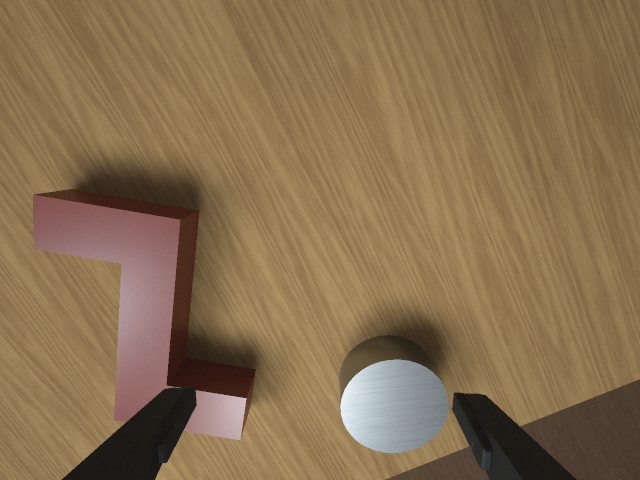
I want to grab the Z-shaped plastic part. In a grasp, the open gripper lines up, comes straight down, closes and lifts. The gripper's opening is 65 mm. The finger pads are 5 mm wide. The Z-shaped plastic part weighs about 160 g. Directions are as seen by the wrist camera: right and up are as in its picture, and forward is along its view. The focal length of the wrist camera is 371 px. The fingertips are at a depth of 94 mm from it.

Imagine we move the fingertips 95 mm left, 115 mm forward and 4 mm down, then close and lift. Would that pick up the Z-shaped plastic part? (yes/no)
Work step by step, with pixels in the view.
Open fingertips: (96, 316) and (211, 318)
Their height above the table: 19 mm
Way in: clear.
The fingers overlap it by 10 mm from their tips.
Width at the pads: 29 mm
Once gripped, the pads press on it about 10° from head-on.
Weight: about 160 g
Center of mass: (156, 315), 2 mm horizontally from the middle of where it's gripped
The pads can hold that.
Answer: yes
